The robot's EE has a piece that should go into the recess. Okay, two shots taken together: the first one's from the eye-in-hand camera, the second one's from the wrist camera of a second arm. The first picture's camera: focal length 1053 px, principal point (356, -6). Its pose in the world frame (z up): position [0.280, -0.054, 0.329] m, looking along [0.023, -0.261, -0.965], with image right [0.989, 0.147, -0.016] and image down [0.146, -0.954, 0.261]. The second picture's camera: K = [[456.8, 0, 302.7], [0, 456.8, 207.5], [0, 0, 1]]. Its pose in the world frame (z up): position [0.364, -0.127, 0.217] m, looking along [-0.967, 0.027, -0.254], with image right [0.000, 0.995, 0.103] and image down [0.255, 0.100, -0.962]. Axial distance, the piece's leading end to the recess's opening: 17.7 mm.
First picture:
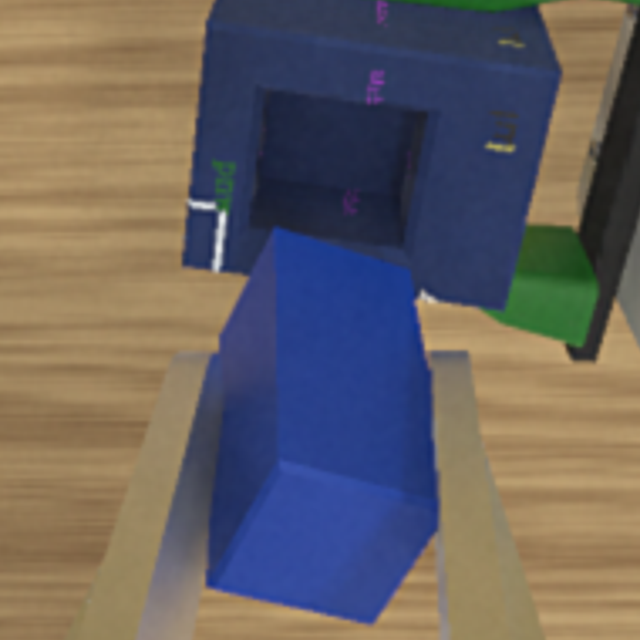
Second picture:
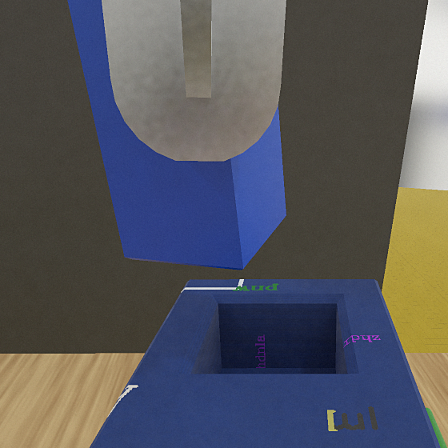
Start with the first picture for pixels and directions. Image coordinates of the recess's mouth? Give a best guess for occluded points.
(335, 176)
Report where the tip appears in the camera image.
(313, 299)
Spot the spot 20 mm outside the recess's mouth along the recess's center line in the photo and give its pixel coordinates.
(329, 248)
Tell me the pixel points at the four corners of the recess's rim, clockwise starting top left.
(264, 93), (428, 117), (402, 254), (247, 232)
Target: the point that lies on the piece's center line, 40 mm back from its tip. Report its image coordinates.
(328, 534)
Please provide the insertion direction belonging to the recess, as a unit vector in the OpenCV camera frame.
[0.03, -0.36, 0.93]
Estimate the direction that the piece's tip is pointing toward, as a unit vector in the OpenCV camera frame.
[-0.08, -0.42, 0.90]
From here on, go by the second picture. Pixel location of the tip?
(212, 238)
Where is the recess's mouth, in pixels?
(273, 327)
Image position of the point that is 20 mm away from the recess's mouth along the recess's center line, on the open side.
(271, 228)
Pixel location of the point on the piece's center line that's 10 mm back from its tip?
(205, 187)
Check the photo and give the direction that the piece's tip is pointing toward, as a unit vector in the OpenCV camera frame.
[0.05, 0.93, 0.37]
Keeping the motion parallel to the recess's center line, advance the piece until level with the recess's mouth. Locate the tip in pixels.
(217, 324)
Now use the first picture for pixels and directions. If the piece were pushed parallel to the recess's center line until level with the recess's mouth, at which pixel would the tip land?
(320, 232)
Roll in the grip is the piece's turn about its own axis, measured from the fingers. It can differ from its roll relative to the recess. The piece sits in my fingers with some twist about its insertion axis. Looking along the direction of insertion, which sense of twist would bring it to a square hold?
Counterclockwise
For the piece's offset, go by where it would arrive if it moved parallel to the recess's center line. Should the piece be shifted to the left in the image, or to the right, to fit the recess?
It should be shifted to the right.
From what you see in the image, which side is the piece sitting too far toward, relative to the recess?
The left
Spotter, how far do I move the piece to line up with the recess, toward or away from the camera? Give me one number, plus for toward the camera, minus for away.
+10.9 mm
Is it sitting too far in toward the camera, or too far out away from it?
Too far out away from it
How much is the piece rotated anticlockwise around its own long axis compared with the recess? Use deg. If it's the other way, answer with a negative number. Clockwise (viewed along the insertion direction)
-16
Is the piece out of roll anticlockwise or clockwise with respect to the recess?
clockwise
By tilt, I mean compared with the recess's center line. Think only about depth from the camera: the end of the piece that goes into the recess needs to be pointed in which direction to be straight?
Away from the camera
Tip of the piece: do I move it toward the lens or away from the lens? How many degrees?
Away from the lens, 3°
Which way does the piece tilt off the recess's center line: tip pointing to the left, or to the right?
left
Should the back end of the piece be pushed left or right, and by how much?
Left, 6°
